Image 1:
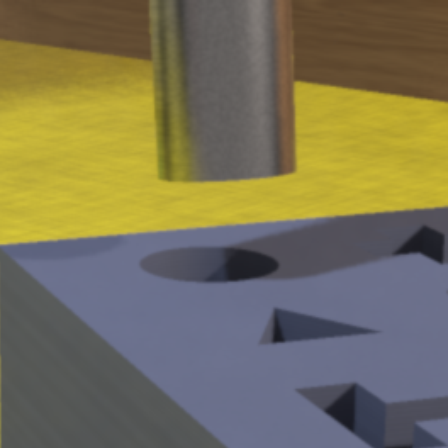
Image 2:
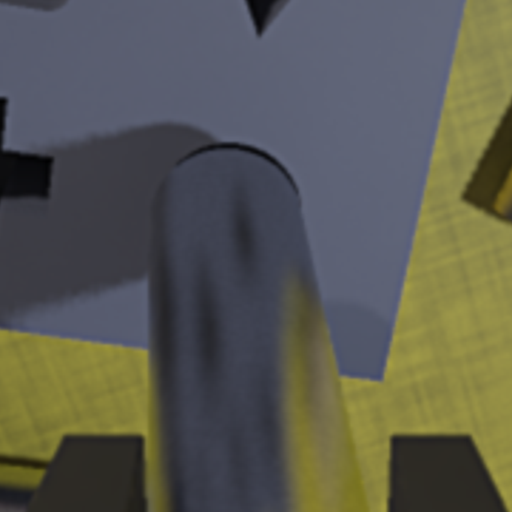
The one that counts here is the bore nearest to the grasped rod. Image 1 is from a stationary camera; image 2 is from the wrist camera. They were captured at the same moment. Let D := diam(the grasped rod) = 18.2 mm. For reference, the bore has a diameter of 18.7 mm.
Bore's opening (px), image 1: [209, 264]
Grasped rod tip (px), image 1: [227, 174]
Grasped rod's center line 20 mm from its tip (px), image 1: [220, 19]
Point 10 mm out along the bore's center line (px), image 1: [210, 191]
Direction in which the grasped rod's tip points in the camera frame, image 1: [0.07, 0.98, 0.21]
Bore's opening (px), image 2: [229, 215]
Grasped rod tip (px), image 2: [225, 222]
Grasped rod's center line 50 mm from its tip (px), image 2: [249, 438]
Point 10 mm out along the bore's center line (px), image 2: [233, 236]
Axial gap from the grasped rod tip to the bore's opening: 13 mm
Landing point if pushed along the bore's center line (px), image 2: [220, 197]
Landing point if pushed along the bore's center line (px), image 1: [225, 267]

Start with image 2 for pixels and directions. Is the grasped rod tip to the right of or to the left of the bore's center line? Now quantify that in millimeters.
Left, 1 mm

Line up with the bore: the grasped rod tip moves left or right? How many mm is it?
Right, 1 mm

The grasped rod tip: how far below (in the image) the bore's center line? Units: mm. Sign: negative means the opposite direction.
-2

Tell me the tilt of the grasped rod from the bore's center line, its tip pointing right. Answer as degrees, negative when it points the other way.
+1

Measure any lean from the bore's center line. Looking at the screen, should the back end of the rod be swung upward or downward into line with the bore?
upward

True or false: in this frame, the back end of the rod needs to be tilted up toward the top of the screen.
True

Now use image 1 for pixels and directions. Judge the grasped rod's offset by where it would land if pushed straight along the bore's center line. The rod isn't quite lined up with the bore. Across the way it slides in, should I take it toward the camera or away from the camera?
away

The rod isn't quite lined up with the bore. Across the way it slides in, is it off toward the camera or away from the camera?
toward

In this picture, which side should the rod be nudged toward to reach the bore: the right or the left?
It should be nudged toward the left.

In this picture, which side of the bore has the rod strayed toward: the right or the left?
It has strayed toward the right.
